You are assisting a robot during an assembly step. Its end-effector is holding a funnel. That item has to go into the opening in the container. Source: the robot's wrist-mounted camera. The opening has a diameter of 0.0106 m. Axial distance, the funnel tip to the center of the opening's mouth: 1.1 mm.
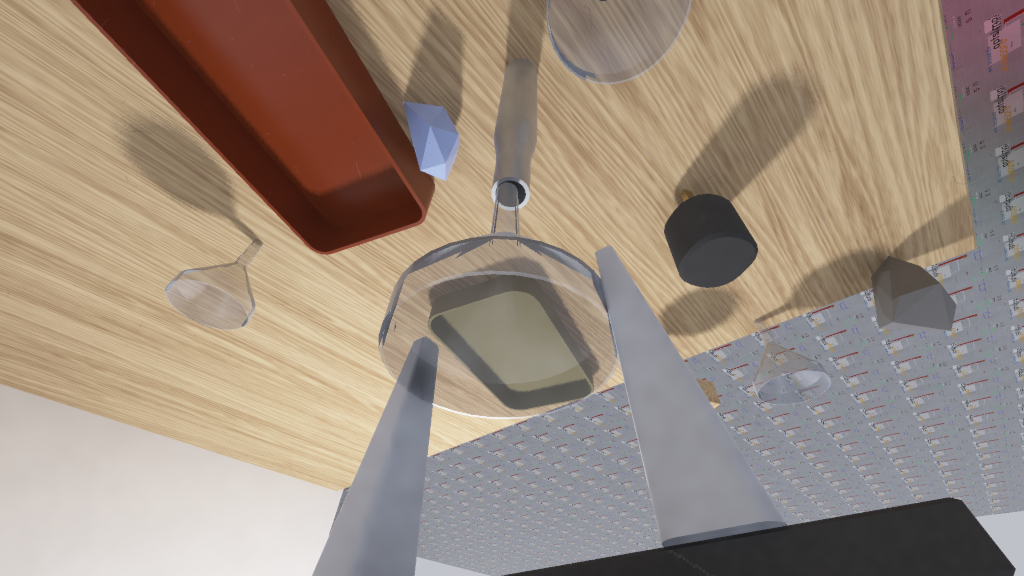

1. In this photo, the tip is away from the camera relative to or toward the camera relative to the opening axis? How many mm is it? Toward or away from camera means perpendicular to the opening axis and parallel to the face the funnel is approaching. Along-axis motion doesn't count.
1.4 mm toward

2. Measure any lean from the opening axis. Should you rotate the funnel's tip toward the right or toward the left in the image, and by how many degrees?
Toward the right, 2°

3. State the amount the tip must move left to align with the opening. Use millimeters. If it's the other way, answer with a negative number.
-1.2

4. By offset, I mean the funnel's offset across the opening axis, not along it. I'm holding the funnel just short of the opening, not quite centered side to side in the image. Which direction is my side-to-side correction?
Rightward.

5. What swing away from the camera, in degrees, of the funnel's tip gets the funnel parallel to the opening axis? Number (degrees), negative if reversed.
-1

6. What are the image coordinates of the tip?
[507, 192]

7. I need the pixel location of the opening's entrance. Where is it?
[510, 194]

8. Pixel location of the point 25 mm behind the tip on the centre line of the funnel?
[505, 235]

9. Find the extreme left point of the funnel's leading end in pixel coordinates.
[496, 191]

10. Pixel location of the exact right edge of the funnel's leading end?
[517, 193]

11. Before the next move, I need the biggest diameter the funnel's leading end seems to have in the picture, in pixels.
21

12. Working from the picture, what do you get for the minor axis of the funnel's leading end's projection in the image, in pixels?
19

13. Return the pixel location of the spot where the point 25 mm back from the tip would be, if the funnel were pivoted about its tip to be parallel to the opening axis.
[502, 237]
